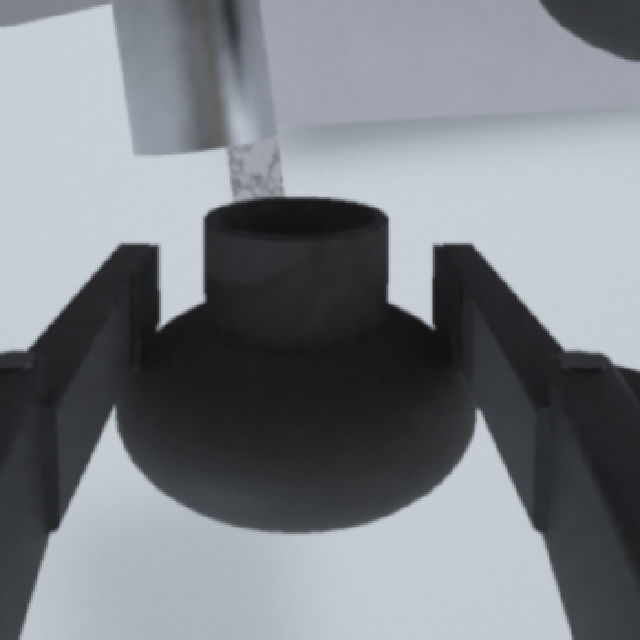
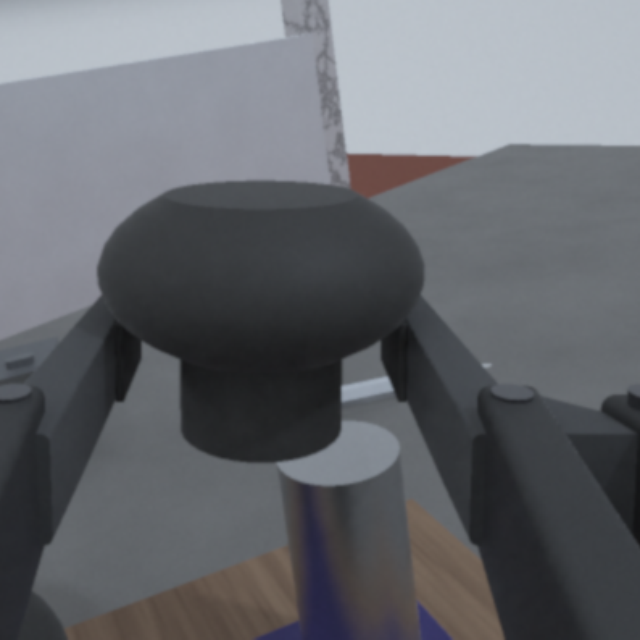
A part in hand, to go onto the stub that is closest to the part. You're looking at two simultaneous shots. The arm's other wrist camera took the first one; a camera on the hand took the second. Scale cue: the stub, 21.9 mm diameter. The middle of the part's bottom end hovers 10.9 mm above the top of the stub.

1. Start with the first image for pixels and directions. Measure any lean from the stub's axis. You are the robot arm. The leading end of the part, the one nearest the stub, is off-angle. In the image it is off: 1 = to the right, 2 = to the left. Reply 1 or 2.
1
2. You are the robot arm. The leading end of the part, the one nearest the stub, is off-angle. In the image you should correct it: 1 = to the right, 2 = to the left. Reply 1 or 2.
2
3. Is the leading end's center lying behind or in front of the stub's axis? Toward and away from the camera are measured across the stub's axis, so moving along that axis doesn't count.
In front
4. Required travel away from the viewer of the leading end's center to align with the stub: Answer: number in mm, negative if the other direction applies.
10
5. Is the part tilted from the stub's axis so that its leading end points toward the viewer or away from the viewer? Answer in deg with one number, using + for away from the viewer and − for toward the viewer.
-4
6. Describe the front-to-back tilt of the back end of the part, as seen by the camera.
Leaning away from the camera
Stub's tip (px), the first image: (206, 144)
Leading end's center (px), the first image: (296, 215)
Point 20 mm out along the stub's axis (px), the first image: (224, 274)
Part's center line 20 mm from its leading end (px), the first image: (296, 351)
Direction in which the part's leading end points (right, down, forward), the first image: [0.00, -0.99, -0.12]
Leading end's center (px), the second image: (260, 426)
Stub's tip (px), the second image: (337, 450)
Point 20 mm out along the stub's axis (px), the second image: (323, 344)
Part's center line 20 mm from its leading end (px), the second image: (260, 307)
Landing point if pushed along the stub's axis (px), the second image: (269, 487)
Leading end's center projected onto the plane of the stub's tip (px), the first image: (285, 139)
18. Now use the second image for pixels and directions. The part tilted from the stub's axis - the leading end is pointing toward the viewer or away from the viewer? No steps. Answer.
Toward
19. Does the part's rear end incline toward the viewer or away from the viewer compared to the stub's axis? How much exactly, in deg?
3° away
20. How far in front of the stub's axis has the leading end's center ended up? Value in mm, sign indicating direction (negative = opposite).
9
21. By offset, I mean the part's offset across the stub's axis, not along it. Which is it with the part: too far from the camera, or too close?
Too close to the camera, 9 mm.
